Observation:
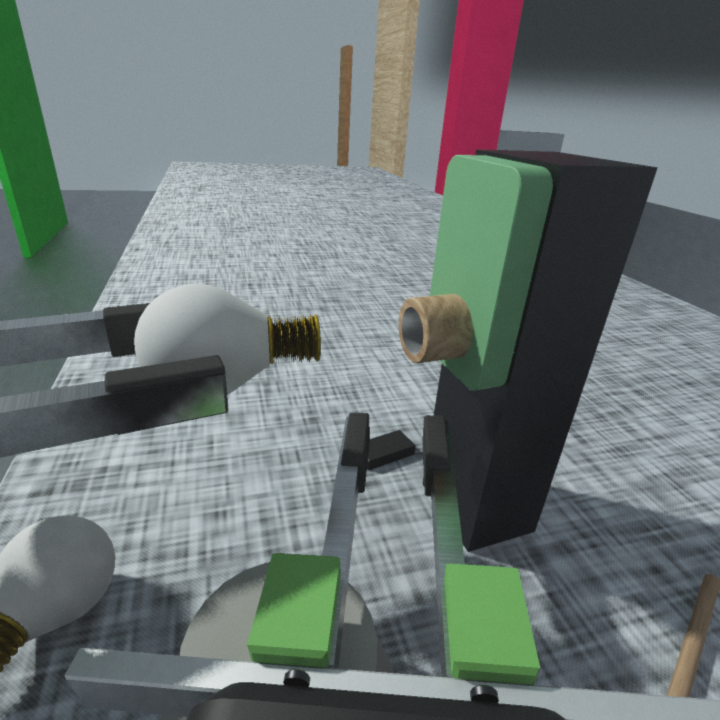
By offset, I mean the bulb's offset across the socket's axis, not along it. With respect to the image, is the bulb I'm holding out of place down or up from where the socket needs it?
up
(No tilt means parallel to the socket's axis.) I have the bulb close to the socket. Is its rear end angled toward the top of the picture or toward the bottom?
Top
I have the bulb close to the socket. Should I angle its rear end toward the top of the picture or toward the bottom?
Bottom
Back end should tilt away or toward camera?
toward
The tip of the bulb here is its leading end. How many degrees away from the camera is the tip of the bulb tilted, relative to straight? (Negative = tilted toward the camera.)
-9°
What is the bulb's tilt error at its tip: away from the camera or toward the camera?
The tip is off by 9° toward the camera.
